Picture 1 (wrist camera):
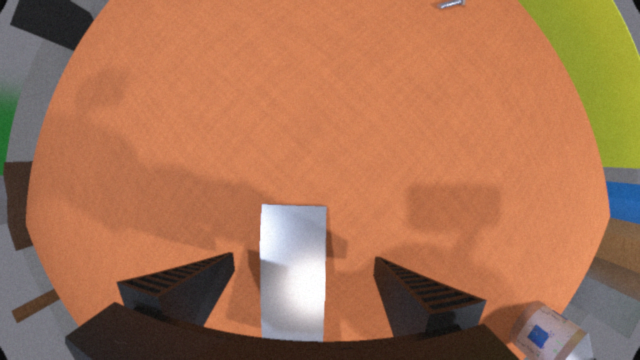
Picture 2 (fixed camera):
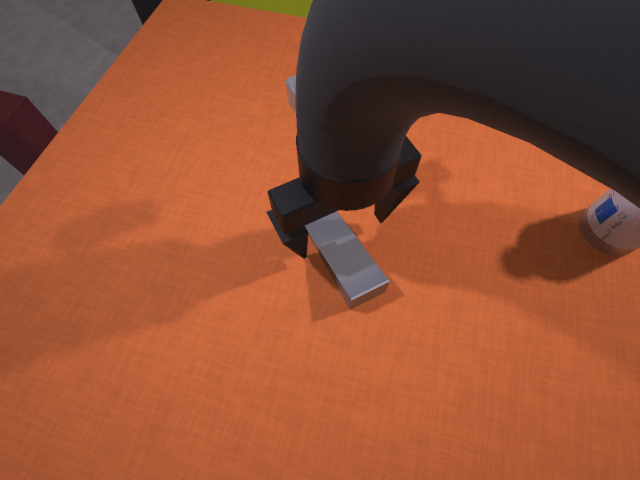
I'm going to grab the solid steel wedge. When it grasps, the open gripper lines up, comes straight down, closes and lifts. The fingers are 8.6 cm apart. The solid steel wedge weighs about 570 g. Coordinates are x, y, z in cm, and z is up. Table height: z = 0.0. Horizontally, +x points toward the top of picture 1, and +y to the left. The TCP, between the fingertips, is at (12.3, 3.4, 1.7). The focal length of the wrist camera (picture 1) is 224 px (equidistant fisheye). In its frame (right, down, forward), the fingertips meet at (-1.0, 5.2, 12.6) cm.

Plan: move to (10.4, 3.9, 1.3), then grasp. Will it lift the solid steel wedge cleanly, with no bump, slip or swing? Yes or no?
Yes
